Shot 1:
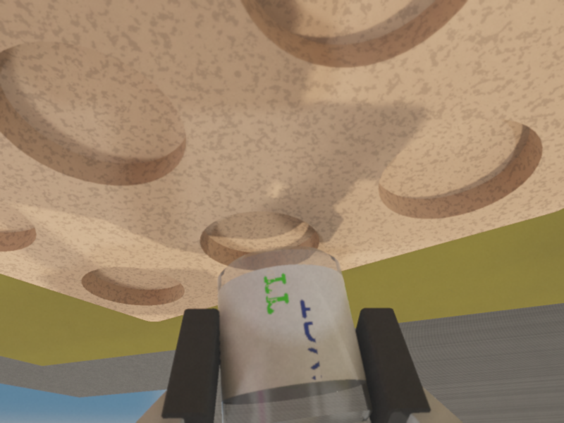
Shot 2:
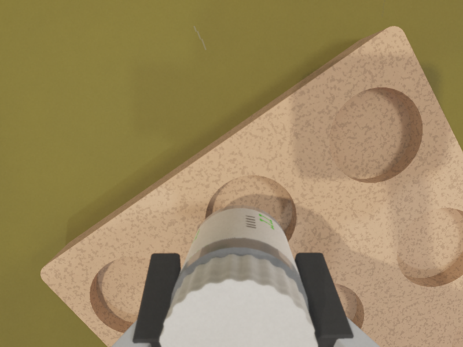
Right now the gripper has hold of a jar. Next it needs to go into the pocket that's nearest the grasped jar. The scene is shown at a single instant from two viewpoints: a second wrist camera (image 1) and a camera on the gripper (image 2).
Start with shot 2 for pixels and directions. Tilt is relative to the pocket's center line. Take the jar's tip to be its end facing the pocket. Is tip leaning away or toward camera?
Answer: away

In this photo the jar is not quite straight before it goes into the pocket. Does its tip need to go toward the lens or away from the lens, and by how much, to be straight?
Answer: Toward the lens, 4°

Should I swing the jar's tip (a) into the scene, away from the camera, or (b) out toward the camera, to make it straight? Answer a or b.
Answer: b

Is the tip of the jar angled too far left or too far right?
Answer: Too far right

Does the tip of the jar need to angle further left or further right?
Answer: Further left

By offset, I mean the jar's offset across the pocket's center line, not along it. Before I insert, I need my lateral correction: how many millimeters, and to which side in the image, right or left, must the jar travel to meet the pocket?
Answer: 7 mm, right

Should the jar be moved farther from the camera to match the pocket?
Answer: No
